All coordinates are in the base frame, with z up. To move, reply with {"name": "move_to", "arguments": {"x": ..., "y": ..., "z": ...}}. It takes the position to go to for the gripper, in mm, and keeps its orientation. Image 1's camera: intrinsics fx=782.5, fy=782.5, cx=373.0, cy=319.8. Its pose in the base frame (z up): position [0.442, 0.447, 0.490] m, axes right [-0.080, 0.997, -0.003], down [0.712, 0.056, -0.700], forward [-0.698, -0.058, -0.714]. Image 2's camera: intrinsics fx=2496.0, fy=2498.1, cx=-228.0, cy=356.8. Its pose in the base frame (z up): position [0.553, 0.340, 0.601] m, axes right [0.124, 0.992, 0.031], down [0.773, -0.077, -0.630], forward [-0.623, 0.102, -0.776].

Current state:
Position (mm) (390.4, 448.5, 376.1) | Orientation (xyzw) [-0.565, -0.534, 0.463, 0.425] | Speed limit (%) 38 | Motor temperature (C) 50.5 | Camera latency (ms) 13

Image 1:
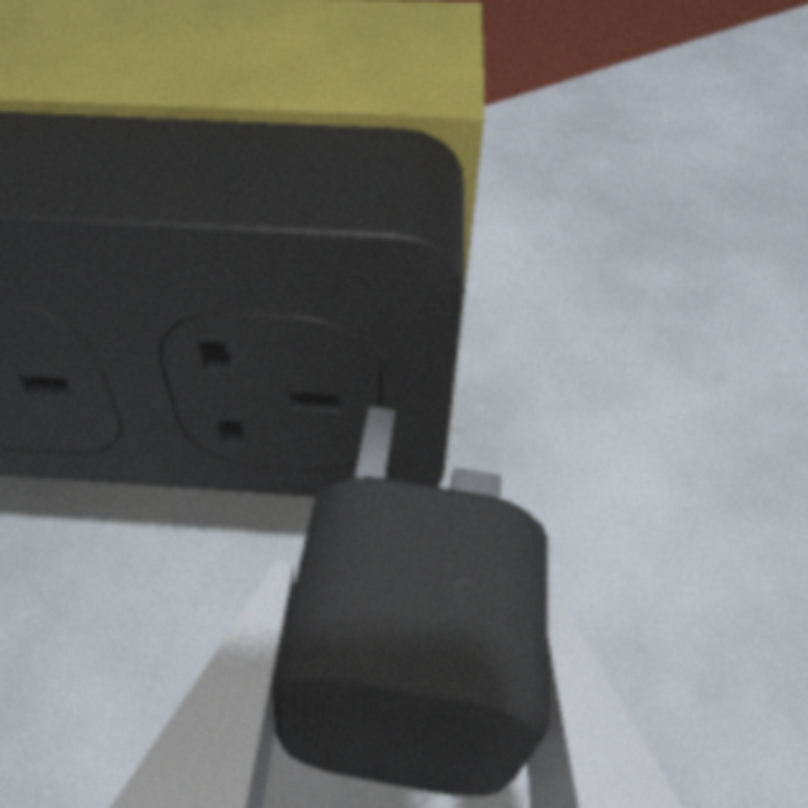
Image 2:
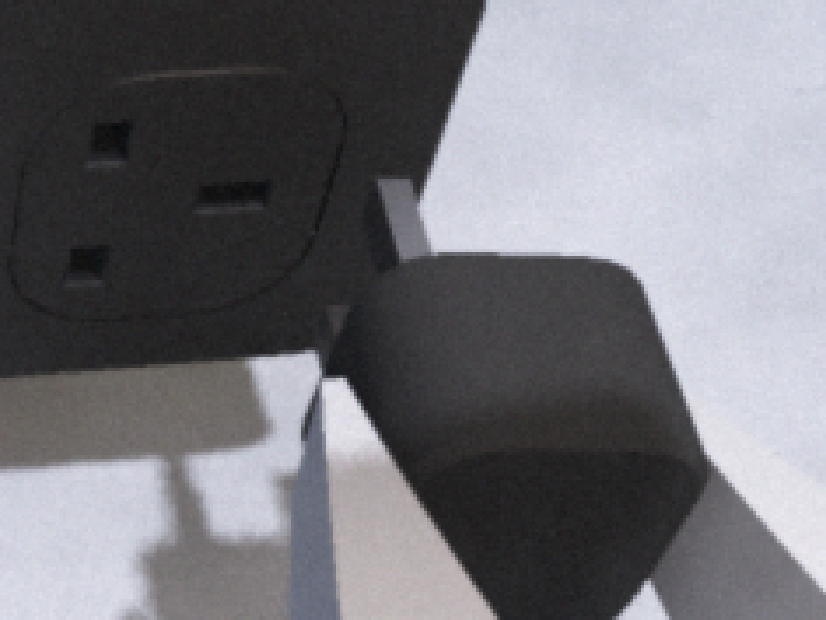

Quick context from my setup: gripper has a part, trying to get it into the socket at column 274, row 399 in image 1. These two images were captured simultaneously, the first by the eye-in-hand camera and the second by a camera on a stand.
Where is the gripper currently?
(390.4, 448.5, 376.1)
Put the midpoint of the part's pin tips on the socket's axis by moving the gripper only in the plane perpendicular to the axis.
{"name": "move_to", "arguments": {"x": 390.4, "y": 419.4, "z": 375.4}}
